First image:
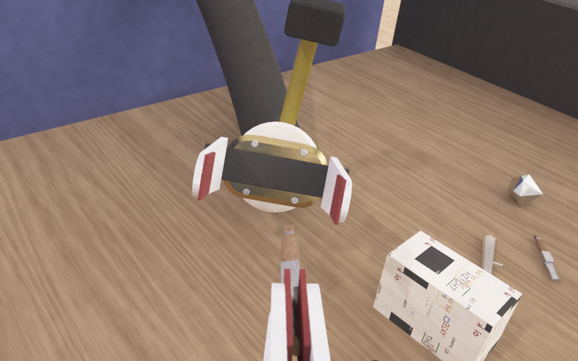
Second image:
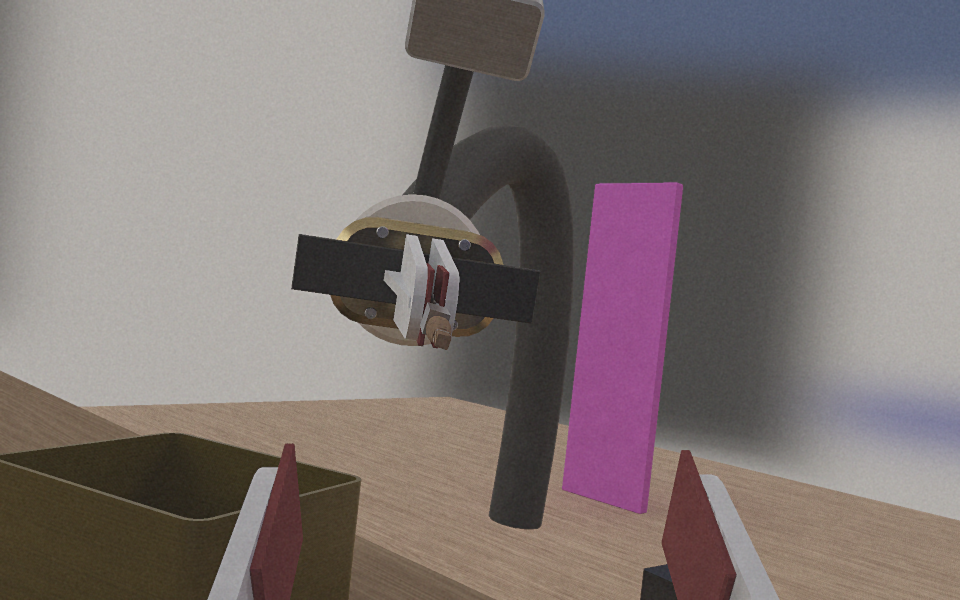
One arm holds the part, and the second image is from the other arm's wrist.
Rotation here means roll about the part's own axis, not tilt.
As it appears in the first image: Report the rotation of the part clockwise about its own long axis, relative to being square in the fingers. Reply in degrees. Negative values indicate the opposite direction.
-9
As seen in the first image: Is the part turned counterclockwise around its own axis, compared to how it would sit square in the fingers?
yes
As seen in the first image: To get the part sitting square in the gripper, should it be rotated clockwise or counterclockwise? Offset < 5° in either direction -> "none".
clockwise
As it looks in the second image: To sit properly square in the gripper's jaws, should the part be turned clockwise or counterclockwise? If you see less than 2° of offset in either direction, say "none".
counterclockwise
